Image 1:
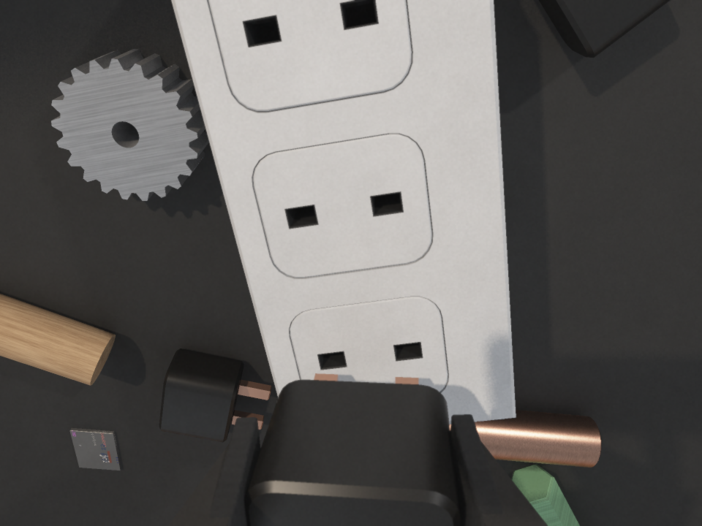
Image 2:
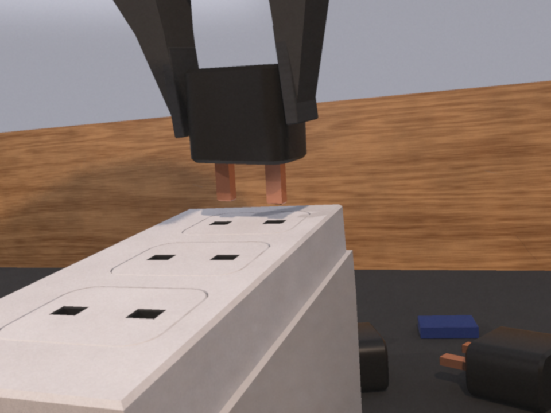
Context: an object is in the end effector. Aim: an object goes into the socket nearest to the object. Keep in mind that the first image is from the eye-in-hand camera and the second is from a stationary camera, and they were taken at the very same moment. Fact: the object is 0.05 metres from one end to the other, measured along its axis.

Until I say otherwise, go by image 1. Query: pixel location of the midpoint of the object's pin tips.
x=366, y=380
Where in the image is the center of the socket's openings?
x=369, y=356
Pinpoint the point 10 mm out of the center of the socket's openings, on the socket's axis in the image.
x=369, y=376
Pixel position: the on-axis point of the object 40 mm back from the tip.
x=354, y=498
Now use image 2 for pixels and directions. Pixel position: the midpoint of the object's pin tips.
x=251, y=201
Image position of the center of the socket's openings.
x=247, y=222
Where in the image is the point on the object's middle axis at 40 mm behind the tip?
x=244, y=94
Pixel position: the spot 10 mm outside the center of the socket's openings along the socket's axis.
x=244, y=196
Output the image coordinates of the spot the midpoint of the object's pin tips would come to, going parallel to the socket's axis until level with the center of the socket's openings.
x=253, y=220
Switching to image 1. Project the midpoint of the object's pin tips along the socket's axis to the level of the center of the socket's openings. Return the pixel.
x=366, y=365
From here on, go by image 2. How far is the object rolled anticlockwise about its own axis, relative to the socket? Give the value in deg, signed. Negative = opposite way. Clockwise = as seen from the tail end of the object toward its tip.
-9
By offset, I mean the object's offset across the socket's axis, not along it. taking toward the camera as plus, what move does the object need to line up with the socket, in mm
+2 mm
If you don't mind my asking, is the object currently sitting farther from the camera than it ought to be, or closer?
farther
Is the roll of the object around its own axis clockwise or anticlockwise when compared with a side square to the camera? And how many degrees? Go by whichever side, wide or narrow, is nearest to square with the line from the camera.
Clockwise, 31°
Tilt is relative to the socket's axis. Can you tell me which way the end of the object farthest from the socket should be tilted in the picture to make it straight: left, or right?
Left
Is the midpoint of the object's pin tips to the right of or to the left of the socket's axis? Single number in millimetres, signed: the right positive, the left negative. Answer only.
2
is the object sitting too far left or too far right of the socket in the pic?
too far right
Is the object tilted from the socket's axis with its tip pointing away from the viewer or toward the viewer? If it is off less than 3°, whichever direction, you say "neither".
neither
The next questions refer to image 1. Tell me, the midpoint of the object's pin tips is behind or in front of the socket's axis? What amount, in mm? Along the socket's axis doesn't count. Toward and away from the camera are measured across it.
Behind, 3 mm
